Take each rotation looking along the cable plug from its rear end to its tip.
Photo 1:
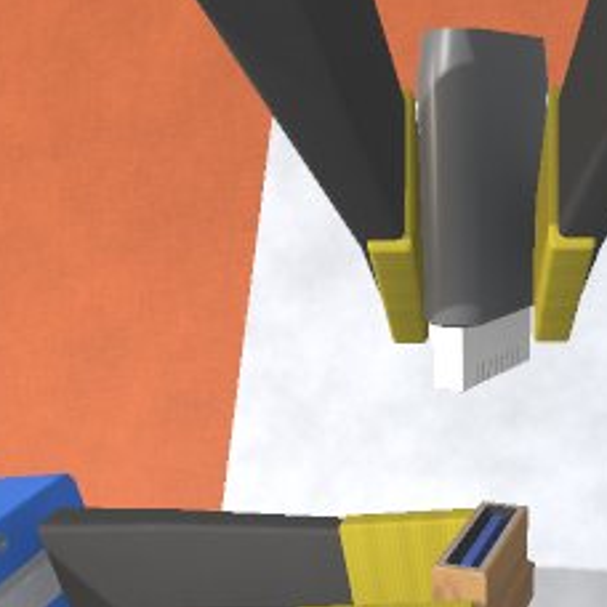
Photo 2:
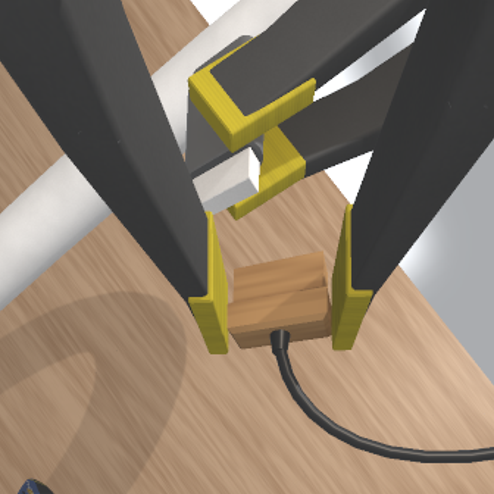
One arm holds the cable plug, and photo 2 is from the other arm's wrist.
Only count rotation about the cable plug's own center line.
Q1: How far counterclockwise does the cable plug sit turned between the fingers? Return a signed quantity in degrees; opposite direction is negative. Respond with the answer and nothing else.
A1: -30.7
